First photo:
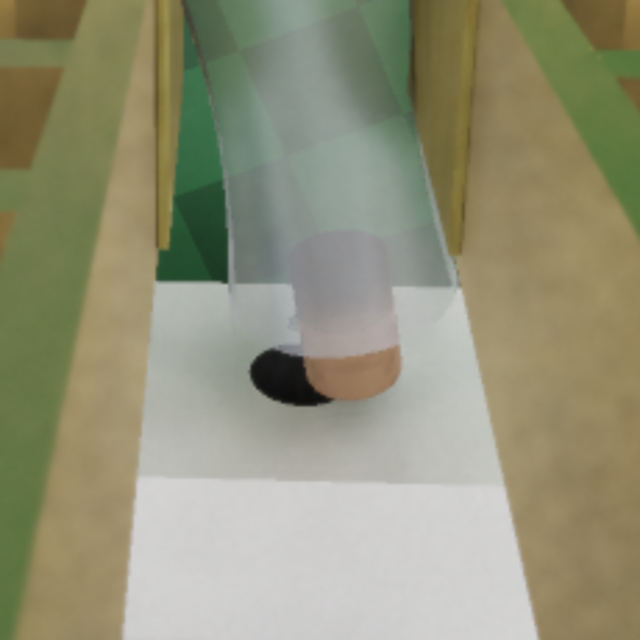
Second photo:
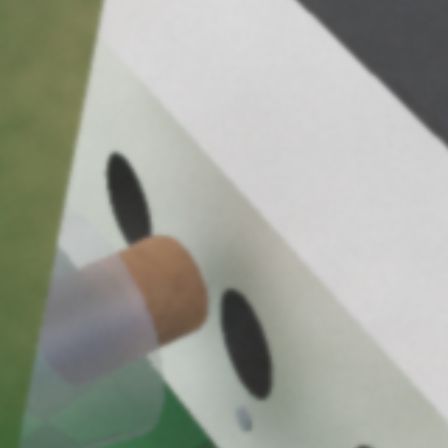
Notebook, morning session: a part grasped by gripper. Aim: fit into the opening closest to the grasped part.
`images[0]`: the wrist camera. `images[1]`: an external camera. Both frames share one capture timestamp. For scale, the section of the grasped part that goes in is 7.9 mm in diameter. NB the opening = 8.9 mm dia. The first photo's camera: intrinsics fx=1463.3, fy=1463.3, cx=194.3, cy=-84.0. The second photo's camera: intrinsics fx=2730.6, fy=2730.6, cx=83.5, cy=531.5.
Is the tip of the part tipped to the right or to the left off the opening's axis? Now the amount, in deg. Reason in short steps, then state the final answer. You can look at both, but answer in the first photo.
Tip at (354, 371)
30 mm back along its center line: (304, 37)
If it were straight, that would be at (370, 33)
The difference has a component of 65.4 px to the left
At about 13.27 px/mm, that's 65.4 / 13.27 = 4.9 mm
Its rear end leans asin(4.9 / 30) = 9° that way, so its tip points to the right
Final answer: 9° right
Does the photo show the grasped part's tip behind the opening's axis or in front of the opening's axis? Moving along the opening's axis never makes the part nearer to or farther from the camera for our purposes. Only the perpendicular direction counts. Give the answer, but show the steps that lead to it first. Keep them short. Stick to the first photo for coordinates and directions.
The first photo: tip at (354, 371), opening at (301, 373)
The second photo: tip at (179, 281), opening at (246, 344)
Let g be the gap along the axis, d the offset away from the first photo's camera, and s the offset to the right in the first photo
s ≈ 4.4 mm
In the first photo it looks 0.4 mm out along the axis: 0.81 g + 0.58 d - 0.01 s = 0.4
In the second photo it looks -6.0 mm across the axis (down is positive): 0.69 d - 0.72 s = -6.0
Solving: g = 3.5 mm, d = -4.1 mm
Final answer: in front
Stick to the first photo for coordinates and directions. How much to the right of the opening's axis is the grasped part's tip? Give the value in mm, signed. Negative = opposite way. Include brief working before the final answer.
Tip at (354, 371), opening at (301, 373)
Gap along the axis ≈ 3.5 mm
Pushed straight in, it lands at (353, 407)
Its miss has a component of 53.0 px to the right
Scale that way ≈ 11.93 px/mm
Offset = 53.0 / 11.93 = 4.4 mm
Final answer: 4.4
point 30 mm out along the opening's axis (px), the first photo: (312, 51)
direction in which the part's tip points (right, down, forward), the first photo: [0.16, 0.94, 0.30]
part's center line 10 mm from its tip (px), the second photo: (69, 331)
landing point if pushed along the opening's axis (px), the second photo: (220, 268)
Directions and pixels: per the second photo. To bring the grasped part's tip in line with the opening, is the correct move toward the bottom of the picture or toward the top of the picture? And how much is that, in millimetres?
6.0 mm down
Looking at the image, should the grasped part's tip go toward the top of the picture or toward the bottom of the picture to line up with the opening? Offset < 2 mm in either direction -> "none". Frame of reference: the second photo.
down
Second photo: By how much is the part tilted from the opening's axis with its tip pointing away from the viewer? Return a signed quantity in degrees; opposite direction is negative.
7
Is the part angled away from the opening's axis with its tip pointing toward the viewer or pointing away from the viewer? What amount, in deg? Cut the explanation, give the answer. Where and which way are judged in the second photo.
7° away
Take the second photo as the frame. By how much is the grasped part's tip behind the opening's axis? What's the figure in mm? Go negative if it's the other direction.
0.2
